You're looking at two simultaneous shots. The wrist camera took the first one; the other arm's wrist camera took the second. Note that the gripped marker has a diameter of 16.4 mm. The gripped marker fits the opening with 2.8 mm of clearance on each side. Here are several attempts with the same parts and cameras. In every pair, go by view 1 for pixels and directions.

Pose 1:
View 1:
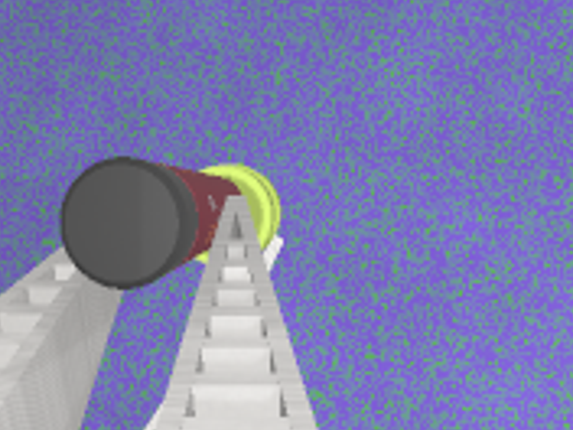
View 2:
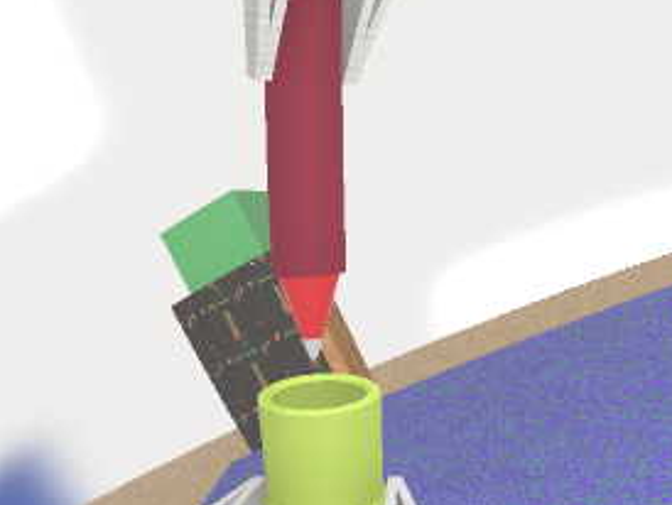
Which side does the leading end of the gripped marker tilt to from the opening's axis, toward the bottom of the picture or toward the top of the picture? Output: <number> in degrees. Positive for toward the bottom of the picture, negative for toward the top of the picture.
0

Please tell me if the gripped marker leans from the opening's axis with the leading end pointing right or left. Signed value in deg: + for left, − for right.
0

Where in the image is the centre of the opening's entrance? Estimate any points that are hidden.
x=221, y=216

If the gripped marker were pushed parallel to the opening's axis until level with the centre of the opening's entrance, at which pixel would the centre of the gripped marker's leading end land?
x=223, y=206

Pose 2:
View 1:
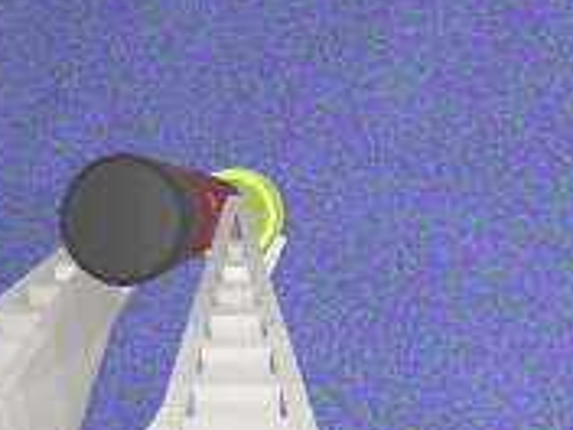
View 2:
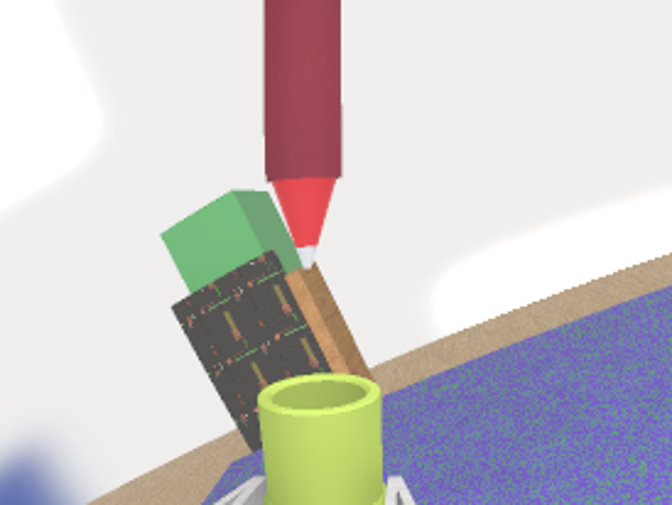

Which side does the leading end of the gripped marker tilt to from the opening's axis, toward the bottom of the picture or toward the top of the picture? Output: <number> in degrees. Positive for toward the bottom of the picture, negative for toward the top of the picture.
0

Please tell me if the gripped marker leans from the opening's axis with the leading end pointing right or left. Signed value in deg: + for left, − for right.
0

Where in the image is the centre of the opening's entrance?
x=229, y=215

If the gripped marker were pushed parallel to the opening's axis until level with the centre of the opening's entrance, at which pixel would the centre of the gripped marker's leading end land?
x=229, y=208

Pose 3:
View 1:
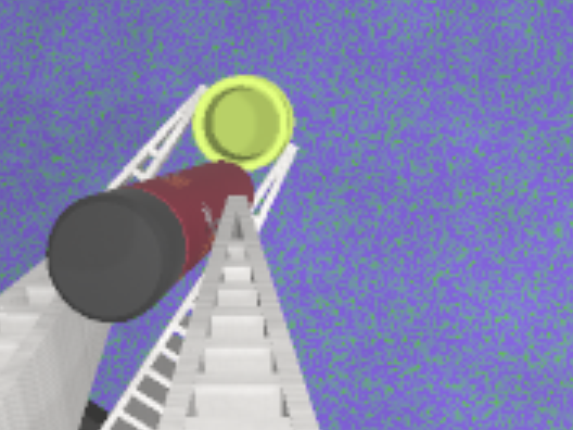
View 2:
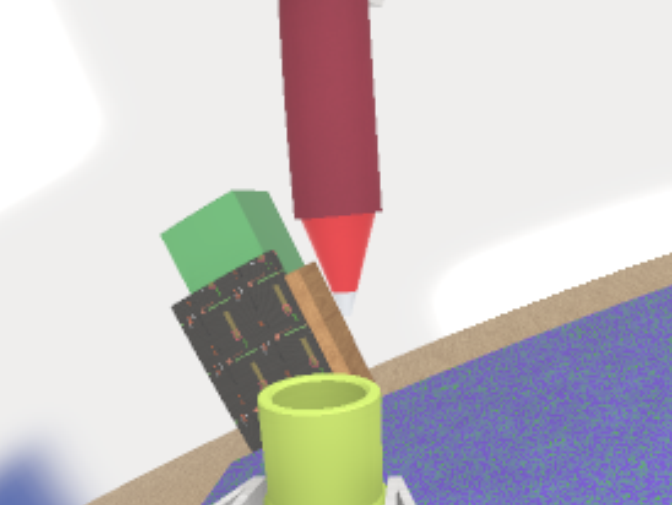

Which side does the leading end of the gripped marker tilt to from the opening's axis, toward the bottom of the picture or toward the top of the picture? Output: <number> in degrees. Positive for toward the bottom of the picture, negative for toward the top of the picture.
1

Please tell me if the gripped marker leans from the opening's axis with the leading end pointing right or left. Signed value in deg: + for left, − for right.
-3

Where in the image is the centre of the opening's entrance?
x=240, y=123

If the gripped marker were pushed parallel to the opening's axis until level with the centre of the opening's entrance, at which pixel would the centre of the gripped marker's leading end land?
x=238, y=180

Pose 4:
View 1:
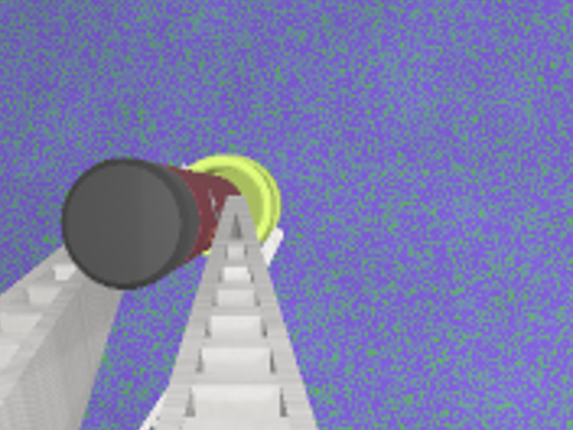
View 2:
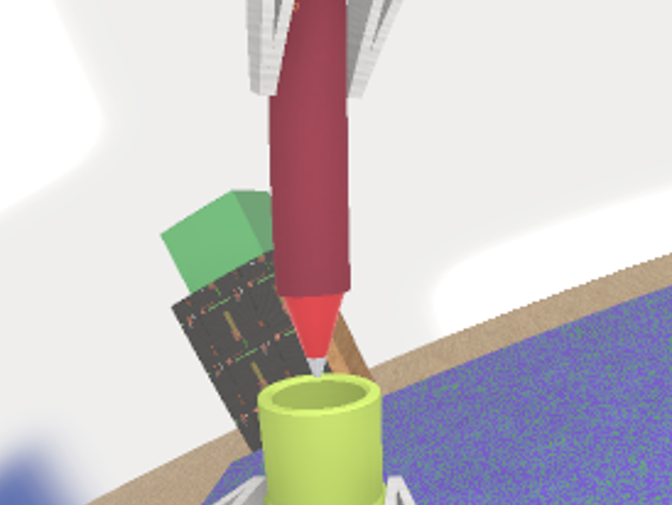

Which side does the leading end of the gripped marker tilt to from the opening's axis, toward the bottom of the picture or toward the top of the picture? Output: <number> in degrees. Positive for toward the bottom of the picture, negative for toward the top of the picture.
0

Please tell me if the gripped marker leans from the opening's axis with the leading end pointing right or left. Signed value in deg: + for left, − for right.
0

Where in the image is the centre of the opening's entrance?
x=221, y=206

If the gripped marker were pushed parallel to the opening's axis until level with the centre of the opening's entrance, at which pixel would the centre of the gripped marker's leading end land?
x=221, y=206
